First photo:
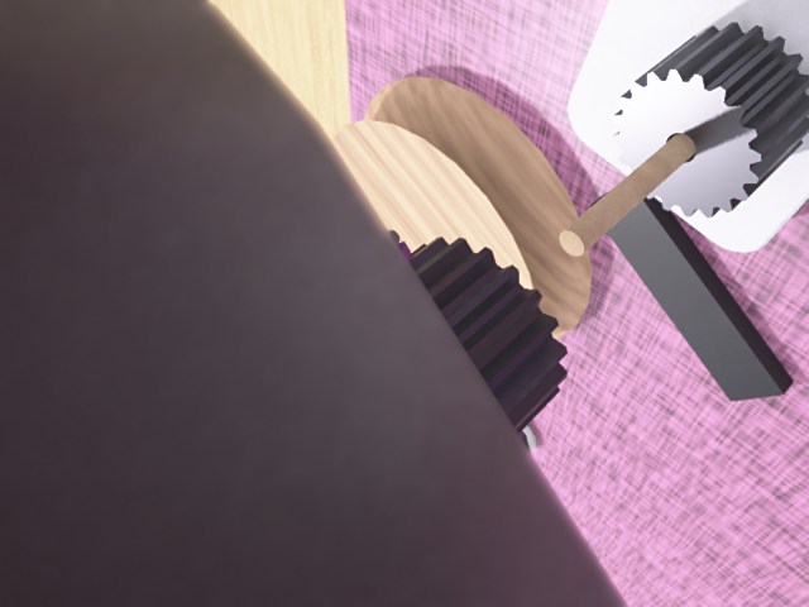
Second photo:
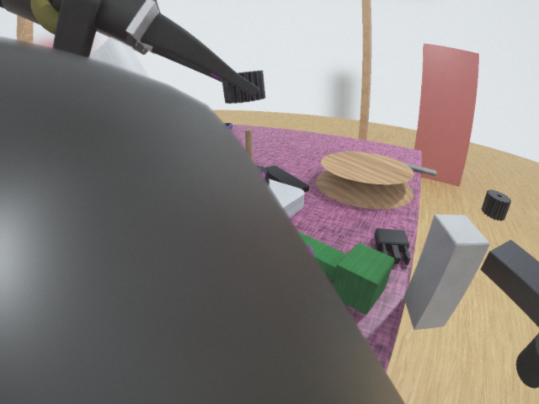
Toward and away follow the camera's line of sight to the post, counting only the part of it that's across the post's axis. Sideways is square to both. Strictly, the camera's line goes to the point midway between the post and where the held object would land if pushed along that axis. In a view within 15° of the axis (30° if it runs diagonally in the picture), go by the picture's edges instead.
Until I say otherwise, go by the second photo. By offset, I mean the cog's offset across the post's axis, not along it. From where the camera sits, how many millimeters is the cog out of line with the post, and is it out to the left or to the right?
1 mm, to the left
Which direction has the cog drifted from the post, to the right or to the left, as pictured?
It has drifted to the left.
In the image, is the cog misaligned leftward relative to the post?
Yes
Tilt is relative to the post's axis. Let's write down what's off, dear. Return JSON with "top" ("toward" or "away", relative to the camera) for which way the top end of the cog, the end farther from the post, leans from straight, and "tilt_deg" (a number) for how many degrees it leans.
{"top": "toward", "tilt_deg": 2}
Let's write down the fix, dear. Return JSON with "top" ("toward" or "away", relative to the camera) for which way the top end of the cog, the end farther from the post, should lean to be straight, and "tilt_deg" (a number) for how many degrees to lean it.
{"top": "away", "tilt_deg": 2}
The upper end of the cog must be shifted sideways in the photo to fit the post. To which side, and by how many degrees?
Right, 4°
